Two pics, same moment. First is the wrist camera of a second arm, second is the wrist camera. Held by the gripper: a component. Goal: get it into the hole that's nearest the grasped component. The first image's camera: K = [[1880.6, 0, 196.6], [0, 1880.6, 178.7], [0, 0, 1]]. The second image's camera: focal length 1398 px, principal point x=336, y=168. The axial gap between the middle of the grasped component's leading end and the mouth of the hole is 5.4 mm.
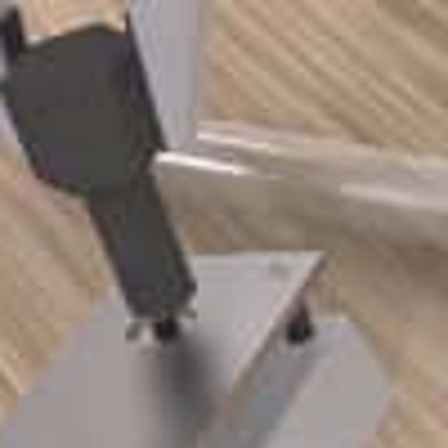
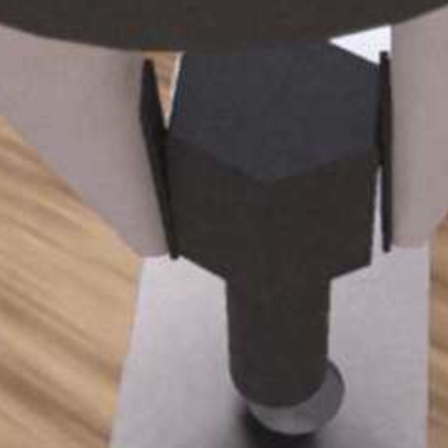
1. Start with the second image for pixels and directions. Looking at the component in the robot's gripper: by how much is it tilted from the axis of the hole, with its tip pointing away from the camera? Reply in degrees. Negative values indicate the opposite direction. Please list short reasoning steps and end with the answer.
Tip at x=278, y=366
30 mm back along its center line: x=277, y=195
If it were straight, that would be at x=278, y=211
The difference has a component of 16.1 px away from the camera
At about 8.07 px/mm, that's 16.1 / 8.07 = 2.0 mm
Its back end leans asin(2.0 / 30) = 4° that way, so its tip points toward the camera
=> -4

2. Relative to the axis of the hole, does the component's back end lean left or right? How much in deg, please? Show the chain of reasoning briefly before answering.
Tip at x=278, y=366
30 mm back along its center line: x=277, y=195
If it were straight, that would be at x=278, y=211
The difference has a component of 0.6 px left
At about 10.09 px/mm, that's 0.6 / 10.09 = 0.1 mm
Its back end leans asin(0.1 / 30) = 0° that way
=> 0°
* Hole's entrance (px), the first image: x=161, y=325
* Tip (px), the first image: x=162, y=296
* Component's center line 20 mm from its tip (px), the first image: x=120, y=192
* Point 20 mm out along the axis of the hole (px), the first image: x=122, y=218
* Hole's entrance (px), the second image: x=294, y=389
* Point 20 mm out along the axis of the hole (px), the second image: x=296, y=296
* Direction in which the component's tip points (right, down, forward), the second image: [-0.03, 0.67, 0.74]
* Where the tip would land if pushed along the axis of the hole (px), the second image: x=278, y=389
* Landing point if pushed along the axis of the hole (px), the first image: x=172, y=324

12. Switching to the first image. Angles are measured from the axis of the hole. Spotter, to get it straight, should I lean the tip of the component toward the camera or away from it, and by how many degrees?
Toward the camera, 3°

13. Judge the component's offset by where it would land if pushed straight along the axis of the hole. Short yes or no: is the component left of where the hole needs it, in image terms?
No

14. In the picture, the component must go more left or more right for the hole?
More left
